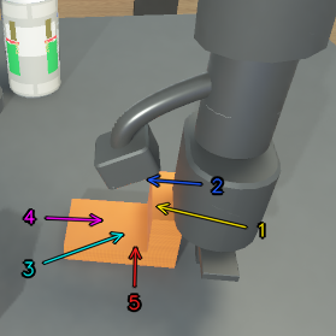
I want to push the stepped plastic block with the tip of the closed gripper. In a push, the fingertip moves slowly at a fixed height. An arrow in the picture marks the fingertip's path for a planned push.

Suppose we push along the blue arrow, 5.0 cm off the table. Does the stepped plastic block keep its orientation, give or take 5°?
No.
